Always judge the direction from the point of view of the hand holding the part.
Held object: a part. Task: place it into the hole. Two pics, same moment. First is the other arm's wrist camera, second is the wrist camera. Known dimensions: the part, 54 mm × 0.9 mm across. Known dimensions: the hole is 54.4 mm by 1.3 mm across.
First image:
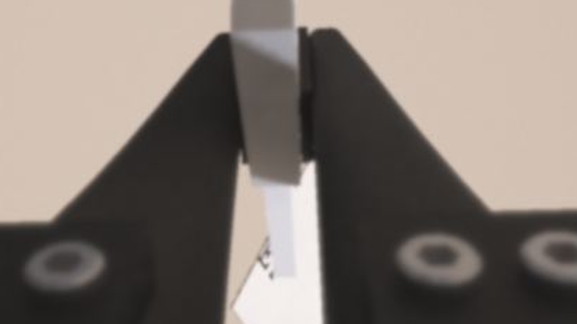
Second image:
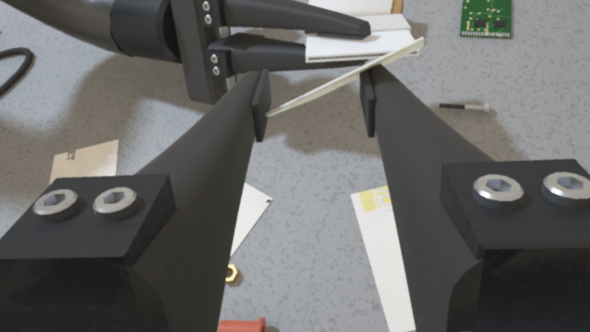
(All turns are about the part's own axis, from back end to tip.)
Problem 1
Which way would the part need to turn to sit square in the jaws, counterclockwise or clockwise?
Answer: Clockwise
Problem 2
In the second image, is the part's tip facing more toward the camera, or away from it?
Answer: Away
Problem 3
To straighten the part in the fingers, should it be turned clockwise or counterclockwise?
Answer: Clockwise
